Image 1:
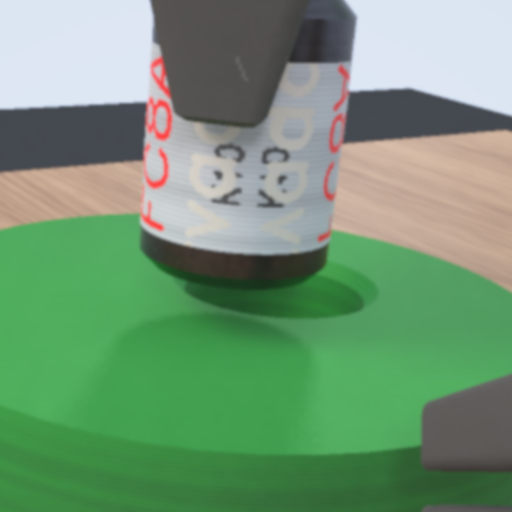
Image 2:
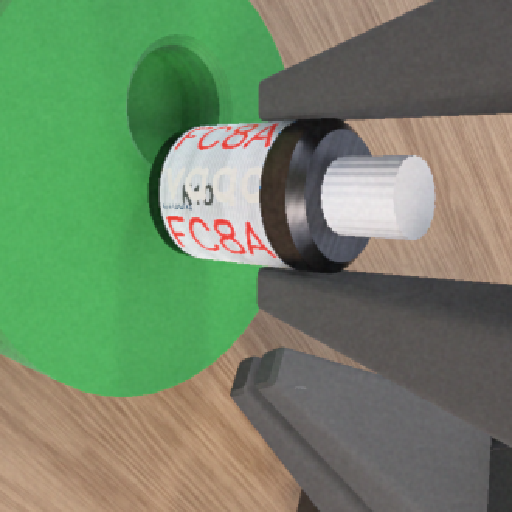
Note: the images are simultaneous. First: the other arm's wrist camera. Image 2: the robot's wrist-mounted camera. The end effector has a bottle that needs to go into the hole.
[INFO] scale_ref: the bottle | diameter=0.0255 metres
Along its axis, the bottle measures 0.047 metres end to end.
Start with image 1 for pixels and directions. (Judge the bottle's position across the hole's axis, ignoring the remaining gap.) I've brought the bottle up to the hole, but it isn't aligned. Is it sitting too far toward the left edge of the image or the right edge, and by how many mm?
The left edge, 6.4 mm

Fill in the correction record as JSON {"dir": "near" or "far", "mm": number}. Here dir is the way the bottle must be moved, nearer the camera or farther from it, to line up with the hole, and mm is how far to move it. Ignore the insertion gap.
{"dir": "far", "mm": 16.4}

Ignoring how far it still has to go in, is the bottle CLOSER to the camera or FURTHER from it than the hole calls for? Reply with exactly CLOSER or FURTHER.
CLOSER

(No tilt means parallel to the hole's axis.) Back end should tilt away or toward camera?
toward
